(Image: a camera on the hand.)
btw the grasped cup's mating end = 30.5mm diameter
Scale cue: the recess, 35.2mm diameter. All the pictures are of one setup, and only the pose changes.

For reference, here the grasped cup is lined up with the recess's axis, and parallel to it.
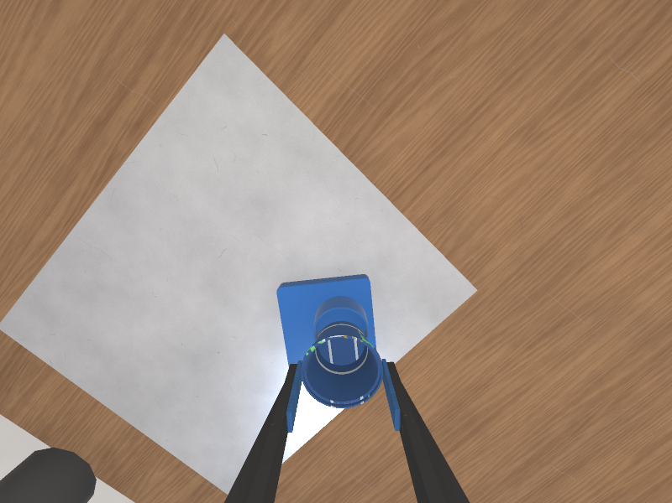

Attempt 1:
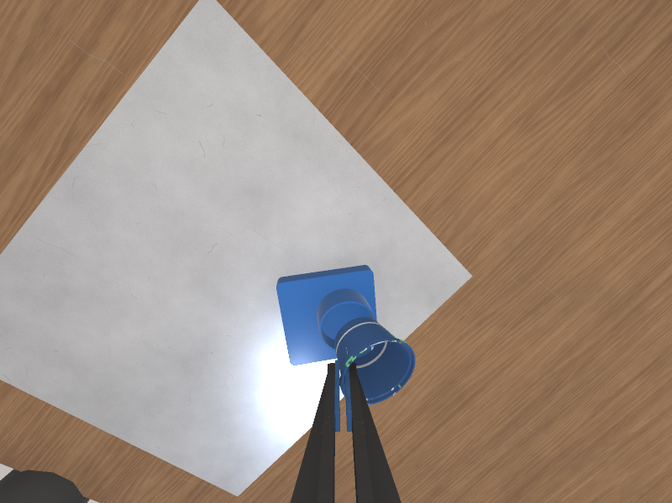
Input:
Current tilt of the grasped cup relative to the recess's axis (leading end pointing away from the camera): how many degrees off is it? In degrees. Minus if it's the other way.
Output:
-10
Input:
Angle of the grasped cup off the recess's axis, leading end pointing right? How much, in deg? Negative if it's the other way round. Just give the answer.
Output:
-9
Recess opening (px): [348, 327]

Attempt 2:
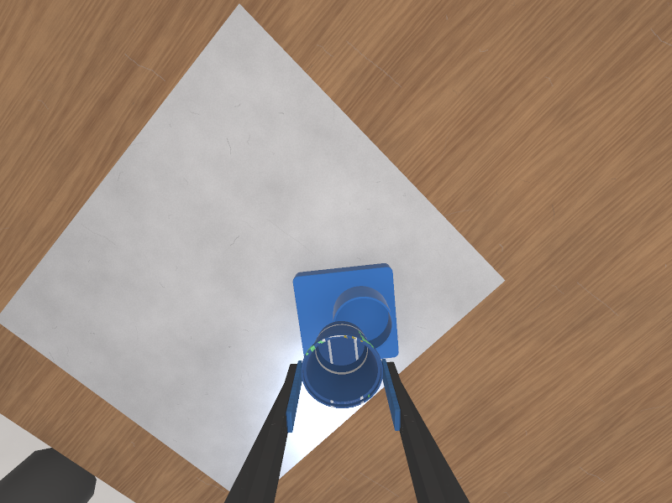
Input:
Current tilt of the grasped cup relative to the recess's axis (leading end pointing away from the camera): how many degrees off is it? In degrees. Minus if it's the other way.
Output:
0
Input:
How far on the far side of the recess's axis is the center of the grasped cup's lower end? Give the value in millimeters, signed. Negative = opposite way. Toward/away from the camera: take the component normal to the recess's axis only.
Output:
9.6
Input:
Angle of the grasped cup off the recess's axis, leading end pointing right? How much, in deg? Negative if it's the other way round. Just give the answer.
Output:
0
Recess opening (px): [363, 325]

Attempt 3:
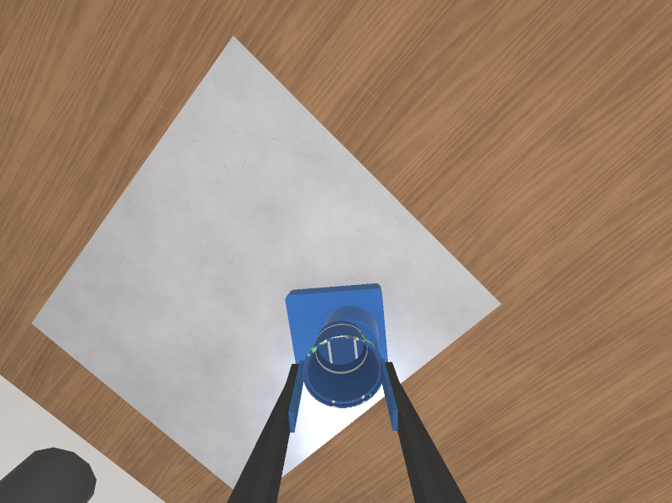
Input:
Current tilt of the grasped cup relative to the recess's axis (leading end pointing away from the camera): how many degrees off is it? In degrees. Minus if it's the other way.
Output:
1
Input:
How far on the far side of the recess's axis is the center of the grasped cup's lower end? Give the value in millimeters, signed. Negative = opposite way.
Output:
-4.0
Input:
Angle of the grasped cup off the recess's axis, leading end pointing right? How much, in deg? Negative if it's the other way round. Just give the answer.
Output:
-8
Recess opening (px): [349, 346]

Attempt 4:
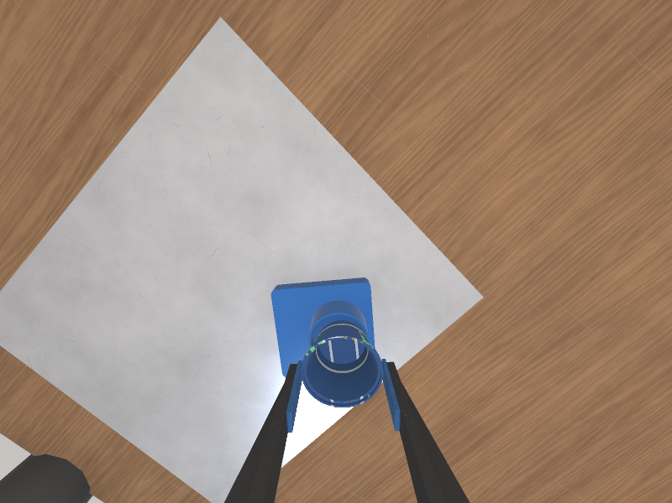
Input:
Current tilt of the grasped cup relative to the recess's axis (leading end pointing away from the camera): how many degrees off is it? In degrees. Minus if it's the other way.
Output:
-2
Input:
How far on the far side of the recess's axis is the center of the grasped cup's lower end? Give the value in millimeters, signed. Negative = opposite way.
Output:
0.6
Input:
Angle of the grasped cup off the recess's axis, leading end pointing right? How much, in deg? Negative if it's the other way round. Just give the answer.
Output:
1
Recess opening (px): [338, 341]

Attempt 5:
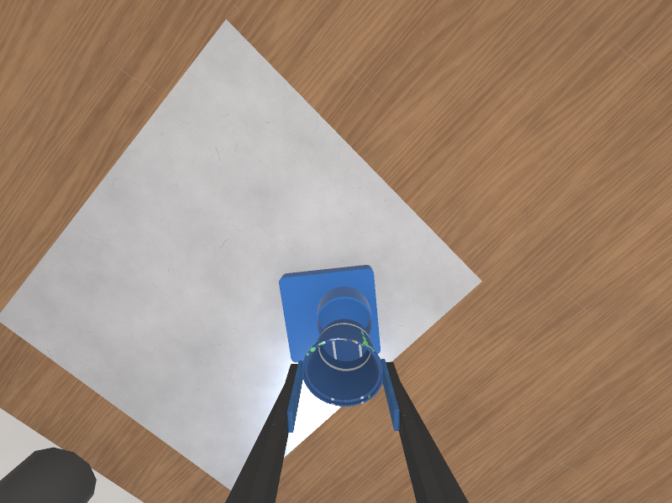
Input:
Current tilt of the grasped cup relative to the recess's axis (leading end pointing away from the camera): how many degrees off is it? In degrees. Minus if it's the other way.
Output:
-5
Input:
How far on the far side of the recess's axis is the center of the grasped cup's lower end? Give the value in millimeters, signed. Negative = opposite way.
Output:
5.3
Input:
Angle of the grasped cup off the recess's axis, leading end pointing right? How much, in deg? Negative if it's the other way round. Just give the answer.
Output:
5
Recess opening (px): [344, 324]

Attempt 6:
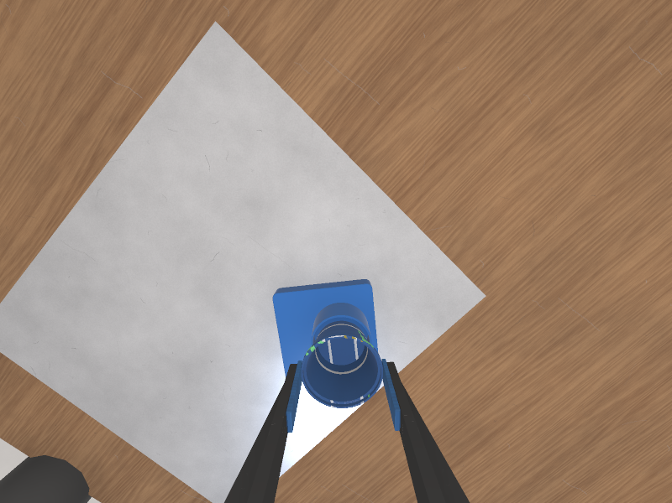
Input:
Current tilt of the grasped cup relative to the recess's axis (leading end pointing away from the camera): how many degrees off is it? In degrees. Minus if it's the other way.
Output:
0
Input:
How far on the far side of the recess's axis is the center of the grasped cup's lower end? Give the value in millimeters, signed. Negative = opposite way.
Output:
-0.1
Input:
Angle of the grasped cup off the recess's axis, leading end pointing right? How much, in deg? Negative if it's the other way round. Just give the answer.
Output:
0
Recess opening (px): [341, 343]

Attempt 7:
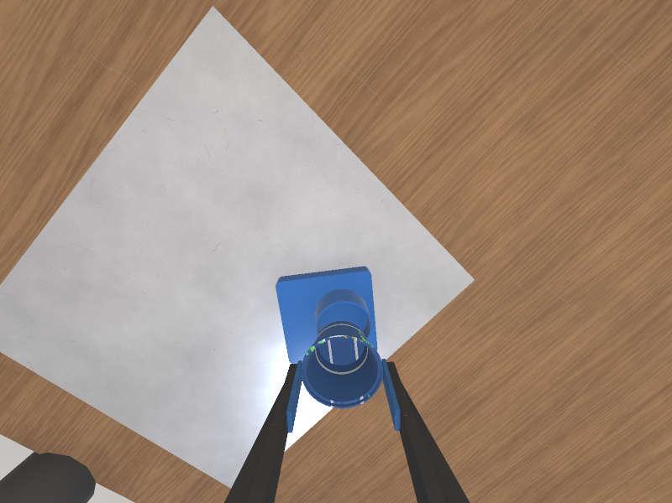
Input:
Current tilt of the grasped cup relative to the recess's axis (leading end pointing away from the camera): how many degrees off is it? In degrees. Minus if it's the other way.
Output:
4
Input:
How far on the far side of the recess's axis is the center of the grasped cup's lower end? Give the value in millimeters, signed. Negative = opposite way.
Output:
3.7
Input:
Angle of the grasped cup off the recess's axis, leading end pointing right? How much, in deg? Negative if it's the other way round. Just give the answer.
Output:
3
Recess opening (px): [344, 327]
